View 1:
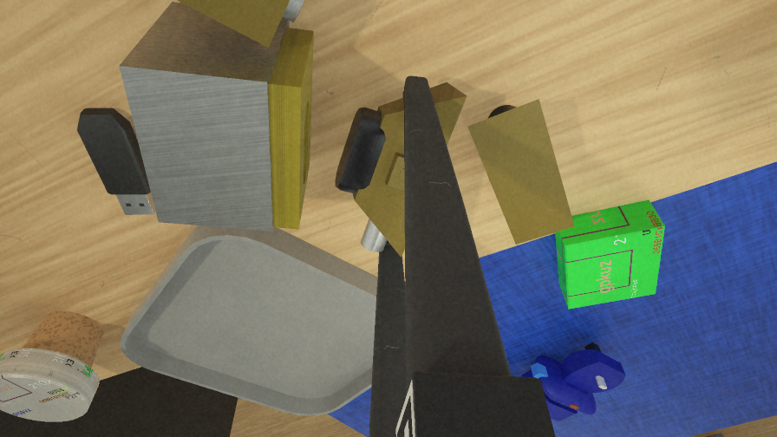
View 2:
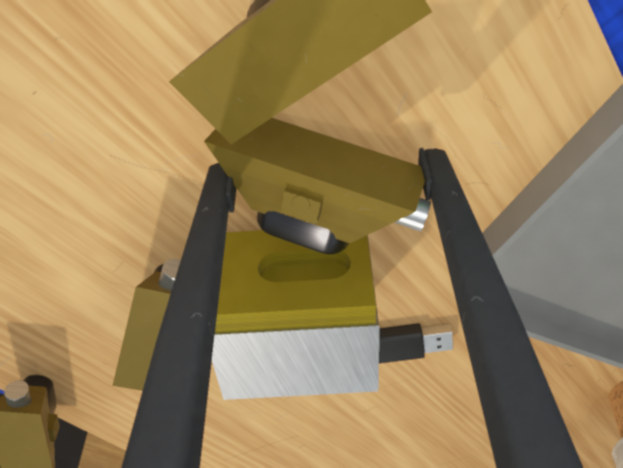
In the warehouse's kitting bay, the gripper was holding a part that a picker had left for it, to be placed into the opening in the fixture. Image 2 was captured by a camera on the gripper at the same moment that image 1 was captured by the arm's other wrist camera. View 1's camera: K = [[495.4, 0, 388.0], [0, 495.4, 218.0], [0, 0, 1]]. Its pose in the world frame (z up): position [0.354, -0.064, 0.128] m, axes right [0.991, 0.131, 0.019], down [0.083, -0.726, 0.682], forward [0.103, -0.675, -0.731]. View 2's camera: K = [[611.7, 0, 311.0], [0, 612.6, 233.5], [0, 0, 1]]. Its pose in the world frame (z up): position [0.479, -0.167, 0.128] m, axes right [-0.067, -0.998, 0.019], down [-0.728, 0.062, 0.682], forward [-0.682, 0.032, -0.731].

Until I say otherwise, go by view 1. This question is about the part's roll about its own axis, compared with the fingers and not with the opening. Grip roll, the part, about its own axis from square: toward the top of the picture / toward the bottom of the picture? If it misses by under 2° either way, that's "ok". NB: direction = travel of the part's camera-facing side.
Up

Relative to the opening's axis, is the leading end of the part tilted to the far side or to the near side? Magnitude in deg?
10.3° to the near side

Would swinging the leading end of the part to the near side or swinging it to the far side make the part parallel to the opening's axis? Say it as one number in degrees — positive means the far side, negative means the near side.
10.3

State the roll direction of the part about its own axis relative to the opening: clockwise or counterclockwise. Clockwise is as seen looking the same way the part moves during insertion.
Clockwise

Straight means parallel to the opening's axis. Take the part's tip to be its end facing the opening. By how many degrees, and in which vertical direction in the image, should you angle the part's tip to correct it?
10.2° down

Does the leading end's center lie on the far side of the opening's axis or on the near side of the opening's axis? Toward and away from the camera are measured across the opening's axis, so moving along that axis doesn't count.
Far side

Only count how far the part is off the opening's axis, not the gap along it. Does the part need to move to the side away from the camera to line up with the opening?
No
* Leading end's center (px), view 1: (347, 148)
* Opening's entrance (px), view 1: (305, 144)
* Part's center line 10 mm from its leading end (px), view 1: (376, 156)
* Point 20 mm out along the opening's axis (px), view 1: (367, 150)
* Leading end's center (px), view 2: (302, 231)
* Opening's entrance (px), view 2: (304, 265)
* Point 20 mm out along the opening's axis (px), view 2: (298, 217)
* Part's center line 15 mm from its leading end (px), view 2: (311, 192)
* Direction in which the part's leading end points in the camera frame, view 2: [-0.18, 0.75, 0.64]
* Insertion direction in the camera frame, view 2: [0.07, 0.73, 0.68]
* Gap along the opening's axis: 13.4 mm
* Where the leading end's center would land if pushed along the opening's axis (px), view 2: (305, 263)
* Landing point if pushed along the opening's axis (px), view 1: (306, 144)

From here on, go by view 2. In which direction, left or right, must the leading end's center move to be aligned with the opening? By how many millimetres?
0.5 mm left
